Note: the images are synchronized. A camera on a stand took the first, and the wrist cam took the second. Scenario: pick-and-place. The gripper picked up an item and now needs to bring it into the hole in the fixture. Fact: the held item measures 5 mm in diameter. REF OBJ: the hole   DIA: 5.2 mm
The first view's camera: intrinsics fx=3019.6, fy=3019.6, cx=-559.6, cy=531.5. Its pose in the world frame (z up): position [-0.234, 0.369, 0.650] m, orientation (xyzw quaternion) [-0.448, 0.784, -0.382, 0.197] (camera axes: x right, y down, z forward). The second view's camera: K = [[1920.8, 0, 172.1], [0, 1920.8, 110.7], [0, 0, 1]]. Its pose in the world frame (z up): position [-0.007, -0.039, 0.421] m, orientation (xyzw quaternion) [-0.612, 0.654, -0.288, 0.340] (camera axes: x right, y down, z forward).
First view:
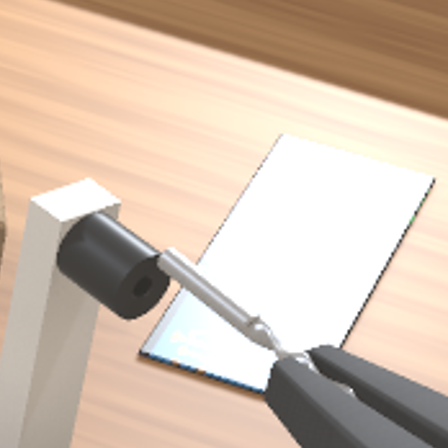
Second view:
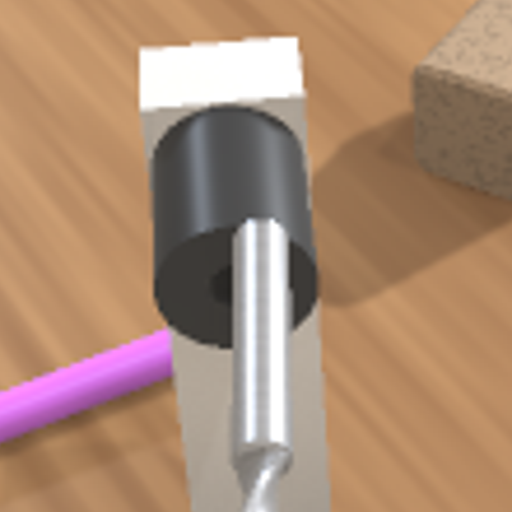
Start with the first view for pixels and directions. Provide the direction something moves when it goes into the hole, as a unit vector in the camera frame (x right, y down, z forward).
[-0.52, -0.55, 0.65]
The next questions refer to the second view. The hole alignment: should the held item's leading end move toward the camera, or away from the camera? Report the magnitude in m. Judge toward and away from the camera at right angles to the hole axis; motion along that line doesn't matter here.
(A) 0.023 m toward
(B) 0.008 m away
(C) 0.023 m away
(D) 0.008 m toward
B
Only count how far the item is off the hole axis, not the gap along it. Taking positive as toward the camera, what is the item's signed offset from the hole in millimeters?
+8 mm
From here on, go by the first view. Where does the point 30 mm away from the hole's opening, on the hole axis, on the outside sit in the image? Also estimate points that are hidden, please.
(243,362)
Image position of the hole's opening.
(143,287)
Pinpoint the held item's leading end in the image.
(165,257)
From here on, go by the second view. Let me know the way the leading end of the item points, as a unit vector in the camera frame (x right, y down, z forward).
[0.03, -0.61, 0.79]
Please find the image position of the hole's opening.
(236,289)
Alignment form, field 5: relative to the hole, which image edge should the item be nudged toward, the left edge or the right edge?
Left edge
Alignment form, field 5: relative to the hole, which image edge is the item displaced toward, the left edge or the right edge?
Right edge
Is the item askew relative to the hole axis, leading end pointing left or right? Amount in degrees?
right, 3 degrees
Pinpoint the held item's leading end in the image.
(261,237)
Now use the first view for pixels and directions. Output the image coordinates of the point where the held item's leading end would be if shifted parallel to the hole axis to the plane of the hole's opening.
(160,253)
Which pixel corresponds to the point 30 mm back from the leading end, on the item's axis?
(261,333)
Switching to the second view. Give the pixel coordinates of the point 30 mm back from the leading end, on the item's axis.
(262,489)
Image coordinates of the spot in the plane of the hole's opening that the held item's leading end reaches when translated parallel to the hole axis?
(260,225)
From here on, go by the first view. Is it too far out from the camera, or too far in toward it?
Too far in toward the camera, 3 mm.
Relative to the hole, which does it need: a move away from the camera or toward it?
away
